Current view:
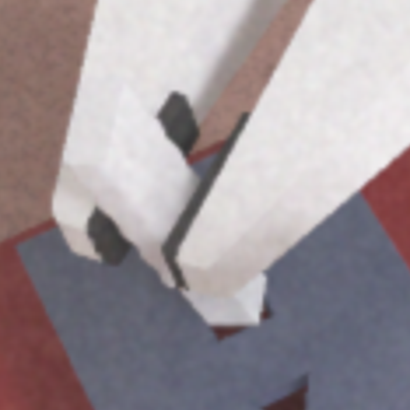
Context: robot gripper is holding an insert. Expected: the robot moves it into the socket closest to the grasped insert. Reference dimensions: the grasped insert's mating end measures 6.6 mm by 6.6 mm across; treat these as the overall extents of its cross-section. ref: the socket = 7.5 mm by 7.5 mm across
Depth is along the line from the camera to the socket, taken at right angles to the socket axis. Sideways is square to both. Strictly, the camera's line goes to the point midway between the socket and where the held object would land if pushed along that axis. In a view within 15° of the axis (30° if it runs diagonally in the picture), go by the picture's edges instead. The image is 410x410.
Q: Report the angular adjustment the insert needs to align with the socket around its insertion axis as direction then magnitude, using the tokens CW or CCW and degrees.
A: CCW 35.7
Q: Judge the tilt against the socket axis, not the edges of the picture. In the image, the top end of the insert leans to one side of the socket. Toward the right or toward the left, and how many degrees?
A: Toward the left, 9.2°
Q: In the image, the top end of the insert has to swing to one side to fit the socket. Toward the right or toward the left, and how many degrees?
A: Toward the right, 9.2°
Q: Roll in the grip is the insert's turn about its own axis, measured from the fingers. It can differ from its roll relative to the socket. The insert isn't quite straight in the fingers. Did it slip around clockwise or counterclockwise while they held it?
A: It slipped around counterclockwise, 15.7 degrees.
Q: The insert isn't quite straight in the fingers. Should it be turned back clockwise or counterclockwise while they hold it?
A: It should be turned back clockwise, 15.7 degrees.
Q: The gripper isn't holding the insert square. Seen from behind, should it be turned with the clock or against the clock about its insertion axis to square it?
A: It should be turned with the clock.
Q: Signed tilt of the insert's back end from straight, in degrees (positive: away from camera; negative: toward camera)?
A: -3.3°
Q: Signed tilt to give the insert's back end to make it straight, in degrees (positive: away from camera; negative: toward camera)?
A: +3.3°
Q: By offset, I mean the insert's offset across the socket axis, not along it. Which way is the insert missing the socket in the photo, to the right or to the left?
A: It's missing it to the right.
